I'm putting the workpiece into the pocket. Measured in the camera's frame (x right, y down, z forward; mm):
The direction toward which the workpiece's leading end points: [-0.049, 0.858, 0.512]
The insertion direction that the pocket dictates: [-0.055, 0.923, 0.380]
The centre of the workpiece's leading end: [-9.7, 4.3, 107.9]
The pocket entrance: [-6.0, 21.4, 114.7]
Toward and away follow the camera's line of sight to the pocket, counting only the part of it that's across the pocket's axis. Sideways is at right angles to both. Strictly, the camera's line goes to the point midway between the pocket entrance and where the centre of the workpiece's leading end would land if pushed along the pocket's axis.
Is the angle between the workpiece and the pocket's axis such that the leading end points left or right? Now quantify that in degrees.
right, 1°
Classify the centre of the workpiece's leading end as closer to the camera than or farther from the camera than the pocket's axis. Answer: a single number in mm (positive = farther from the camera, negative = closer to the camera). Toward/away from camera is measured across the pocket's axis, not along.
+0.5
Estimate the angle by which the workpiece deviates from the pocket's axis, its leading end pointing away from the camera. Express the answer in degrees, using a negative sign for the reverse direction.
+8
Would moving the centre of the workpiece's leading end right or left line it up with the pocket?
right
